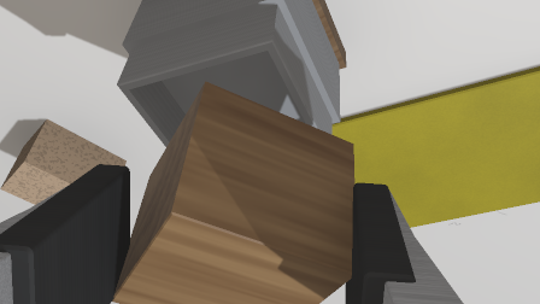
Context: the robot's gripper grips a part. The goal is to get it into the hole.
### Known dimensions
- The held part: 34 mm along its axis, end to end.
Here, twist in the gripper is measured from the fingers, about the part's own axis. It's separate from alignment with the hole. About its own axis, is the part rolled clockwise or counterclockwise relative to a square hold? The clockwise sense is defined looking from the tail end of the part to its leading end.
clockwise

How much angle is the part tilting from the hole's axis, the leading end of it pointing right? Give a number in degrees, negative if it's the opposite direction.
0

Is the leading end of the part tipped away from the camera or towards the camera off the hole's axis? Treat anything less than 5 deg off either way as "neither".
neither

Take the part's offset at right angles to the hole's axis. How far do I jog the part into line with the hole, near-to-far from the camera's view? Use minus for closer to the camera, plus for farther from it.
+4.5 mm

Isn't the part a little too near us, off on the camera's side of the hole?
Yes

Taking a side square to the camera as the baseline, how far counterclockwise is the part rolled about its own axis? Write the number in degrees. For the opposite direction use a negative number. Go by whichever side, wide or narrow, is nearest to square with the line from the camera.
-19

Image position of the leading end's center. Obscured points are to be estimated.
(247, 159)

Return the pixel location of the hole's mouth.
(230, 123)

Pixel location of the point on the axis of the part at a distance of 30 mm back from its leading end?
(230, 270)

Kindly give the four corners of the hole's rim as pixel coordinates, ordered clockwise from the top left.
(128, 89), (267, 50), (321, 154), (200, 181)

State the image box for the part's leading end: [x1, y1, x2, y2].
[150, 80, 353, 220]

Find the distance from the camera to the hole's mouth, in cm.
15.2 cm

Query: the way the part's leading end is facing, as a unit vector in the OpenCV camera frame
[0.03, -0.69, 0.72]

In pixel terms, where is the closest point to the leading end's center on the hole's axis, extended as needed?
(221, 167)

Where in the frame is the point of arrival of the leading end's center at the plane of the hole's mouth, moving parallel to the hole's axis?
(254, 115)
